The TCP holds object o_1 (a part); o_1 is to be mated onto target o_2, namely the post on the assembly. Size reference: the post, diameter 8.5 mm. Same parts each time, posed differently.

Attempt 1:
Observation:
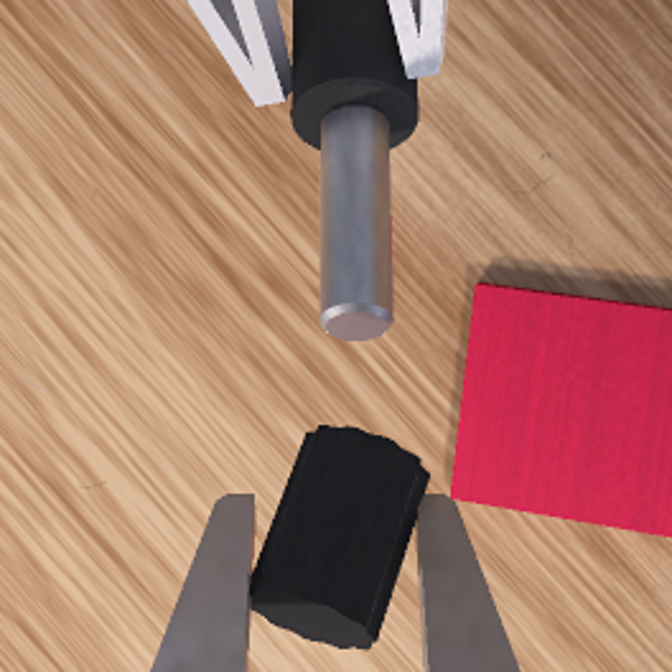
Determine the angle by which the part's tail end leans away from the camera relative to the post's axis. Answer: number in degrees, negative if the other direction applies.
-0.8
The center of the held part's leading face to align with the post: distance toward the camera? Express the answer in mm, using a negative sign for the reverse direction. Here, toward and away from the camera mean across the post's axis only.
1
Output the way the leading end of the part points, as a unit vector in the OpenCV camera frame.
[0.32, -0.82, 0.48]

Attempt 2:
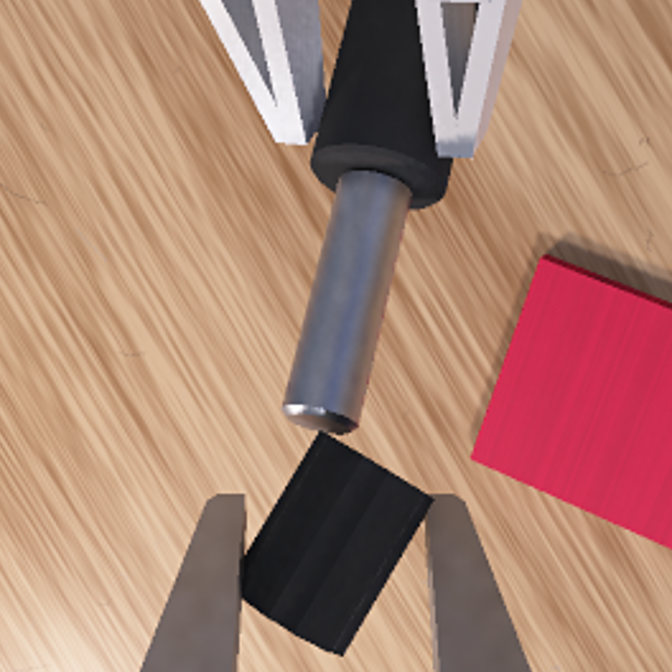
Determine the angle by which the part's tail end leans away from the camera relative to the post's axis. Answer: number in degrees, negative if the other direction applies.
11.2
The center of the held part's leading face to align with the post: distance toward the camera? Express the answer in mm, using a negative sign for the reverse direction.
0
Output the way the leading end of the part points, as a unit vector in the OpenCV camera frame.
[0.52, -0.85, 0.11]

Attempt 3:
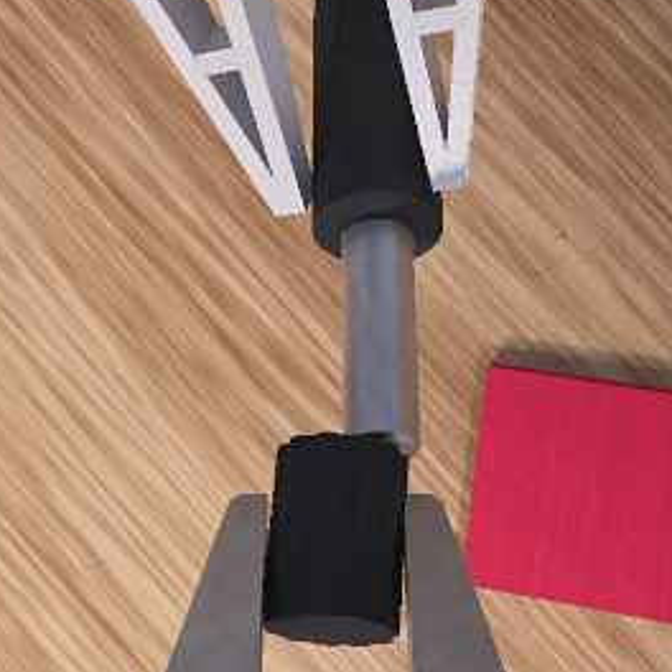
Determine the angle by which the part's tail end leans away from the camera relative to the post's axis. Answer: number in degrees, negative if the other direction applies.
4.4
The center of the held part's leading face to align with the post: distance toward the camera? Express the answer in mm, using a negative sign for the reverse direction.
-2
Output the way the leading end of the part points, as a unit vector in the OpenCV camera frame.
[0.07, -0.89, 0.45]

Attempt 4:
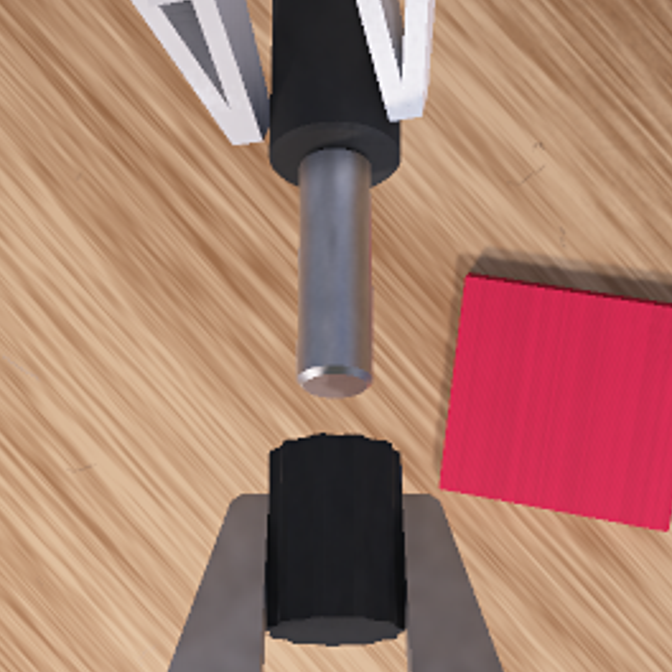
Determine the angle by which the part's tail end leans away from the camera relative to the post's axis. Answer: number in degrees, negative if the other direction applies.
0.0
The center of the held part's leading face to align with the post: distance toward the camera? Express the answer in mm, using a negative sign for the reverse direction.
0
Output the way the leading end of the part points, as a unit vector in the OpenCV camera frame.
[0.00, -0.90, 0.44]

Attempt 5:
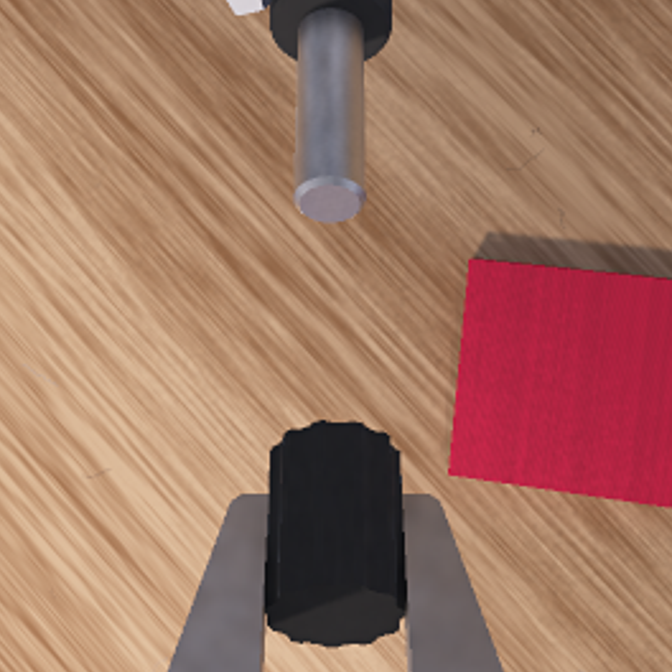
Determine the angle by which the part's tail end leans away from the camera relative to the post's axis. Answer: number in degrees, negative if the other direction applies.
-5.2
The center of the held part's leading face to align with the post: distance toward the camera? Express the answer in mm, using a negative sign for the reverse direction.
7
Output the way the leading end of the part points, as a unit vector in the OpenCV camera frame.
[0.00, -0.77, 0.64]

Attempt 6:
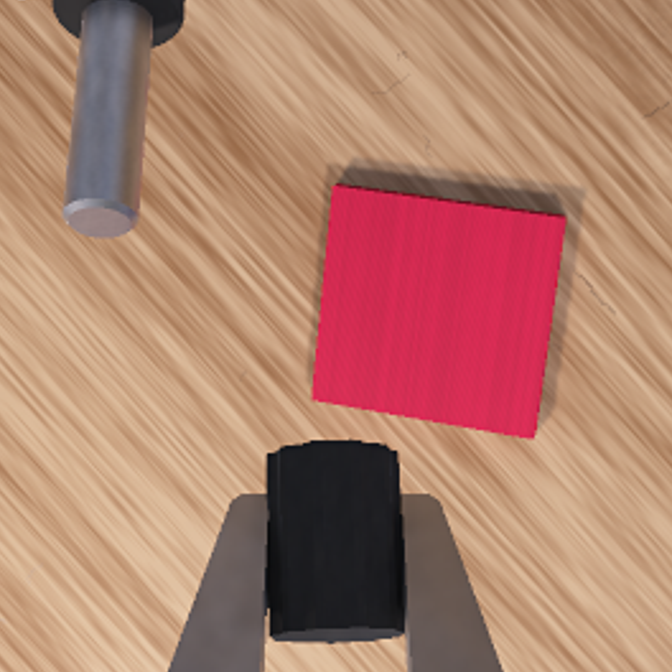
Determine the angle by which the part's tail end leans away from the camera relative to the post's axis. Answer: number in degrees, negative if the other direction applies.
5.4
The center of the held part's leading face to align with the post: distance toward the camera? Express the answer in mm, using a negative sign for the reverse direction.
3
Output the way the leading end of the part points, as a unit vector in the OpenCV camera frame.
[-0.03, -0.94, 0.35]

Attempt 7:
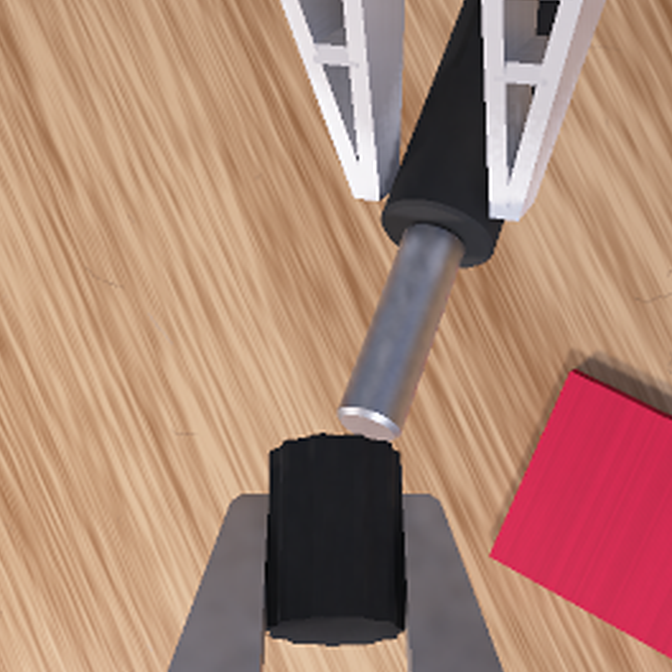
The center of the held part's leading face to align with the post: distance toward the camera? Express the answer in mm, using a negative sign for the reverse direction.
-20
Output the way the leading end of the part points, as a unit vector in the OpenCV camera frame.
[0.00, -0.90, 0.44]

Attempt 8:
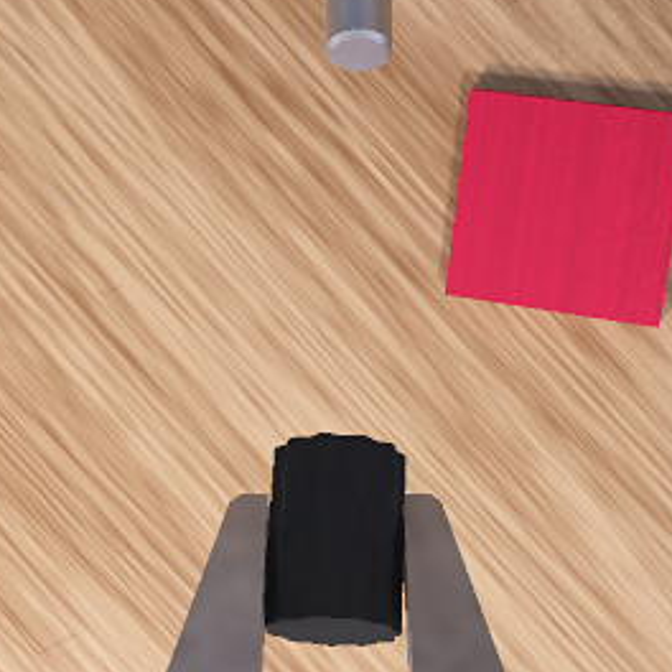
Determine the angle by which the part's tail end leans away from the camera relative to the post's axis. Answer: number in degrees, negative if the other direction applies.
0.2
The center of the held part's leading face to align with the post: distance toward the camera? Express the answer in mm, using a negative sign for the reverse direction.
0
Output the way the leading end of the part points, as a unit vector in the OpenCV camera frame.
[0.05, -0.90, 0.44]
